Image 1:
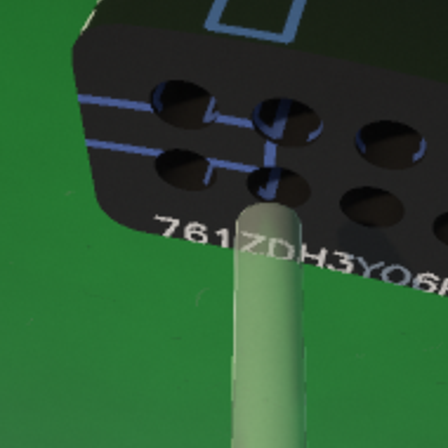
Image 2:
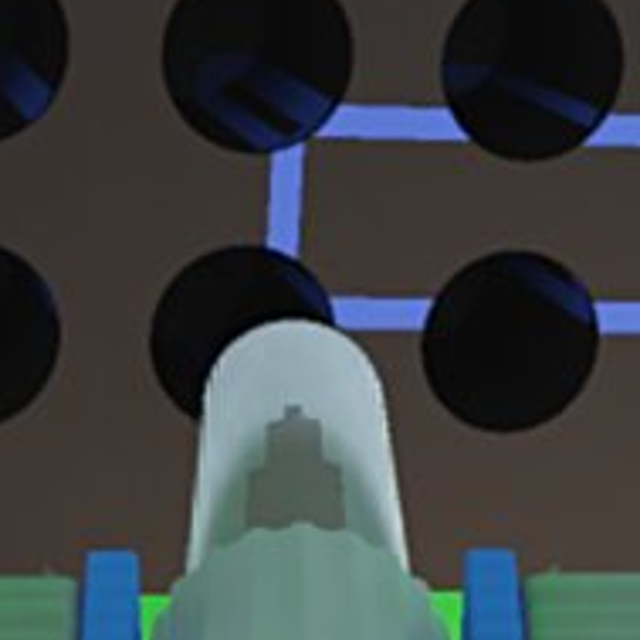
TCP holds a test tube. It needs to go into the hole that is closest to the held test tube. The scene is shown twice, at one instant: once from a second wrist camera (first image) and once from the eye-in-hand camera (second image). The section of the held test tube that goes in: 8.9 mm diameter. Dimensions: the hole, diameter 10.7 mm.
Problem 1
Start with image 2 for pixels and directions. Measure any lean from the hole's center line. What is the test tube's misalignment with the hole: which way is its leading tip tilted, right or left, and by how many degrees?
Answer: Right, 12 degrees

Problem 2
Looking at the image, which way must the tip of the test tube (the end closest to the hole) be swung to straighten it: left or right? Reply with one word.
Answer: left

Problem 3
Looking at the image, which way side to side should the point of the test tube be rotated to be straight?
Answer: Left

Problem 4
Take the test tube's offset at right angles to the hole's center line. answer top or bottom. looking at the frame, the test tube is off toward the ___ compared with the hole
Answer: top

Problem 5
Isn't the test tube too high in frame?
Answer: Yes

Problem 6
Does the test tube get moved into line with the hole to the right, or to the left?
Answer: right

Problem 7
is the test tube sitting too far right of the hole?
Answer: no
